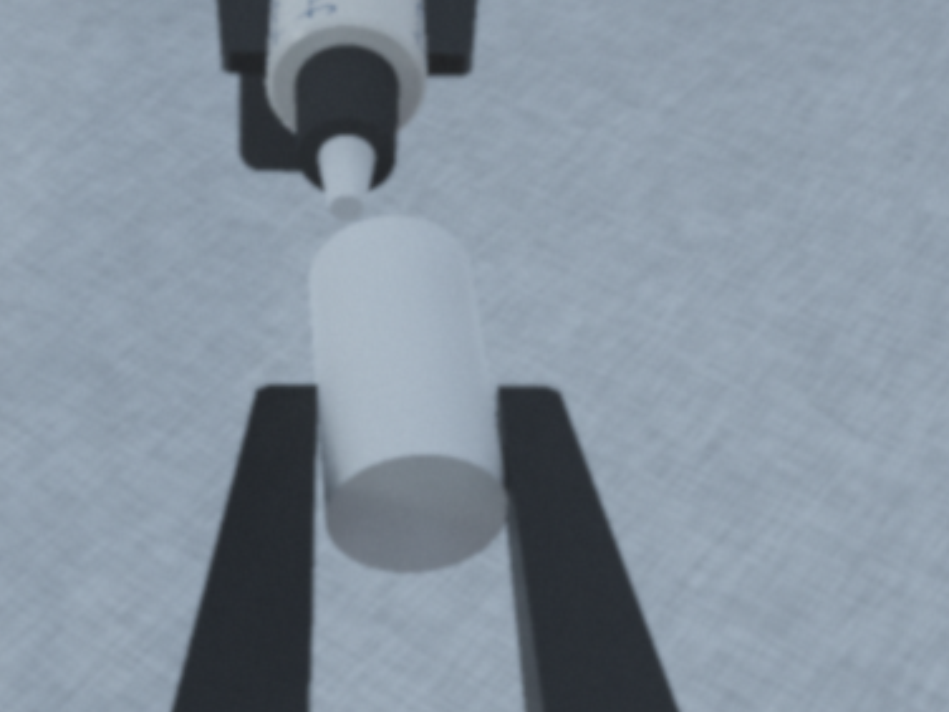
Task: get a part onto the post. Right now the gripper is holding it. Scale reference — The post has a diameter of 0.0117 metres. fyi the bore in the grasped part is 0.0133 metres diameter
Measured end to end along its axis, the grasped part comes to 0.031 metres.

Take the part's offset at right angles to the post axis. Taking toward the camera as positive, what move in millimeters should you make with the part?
1 mm
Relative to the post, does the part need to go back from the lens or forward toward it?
Forward toward the lens, 1 mm.
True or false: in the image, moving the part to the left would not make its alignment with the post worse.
True
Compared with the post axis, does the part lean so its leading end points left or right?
left
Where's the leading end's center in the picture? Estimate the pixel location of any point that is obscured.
[389, 274]
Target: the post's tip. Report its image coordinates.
[346, 208]
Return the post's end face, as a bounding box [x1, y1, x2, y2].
[329, 195, 363, 221]
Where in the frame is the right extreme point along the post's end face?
[363, 208]
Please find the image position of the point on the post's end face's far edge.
[346, 221]
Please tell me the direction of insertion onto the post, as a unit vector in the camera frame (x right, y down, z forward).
[-0.01, -0.70, 0.71]
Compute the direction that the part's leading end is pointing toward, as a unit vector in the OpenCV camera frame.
[-0.07, -0.70, 0.71]
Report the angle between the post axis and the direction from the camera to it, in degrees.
40
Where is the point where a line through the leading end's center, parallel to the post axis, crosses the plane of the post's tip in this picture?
[388, 212]
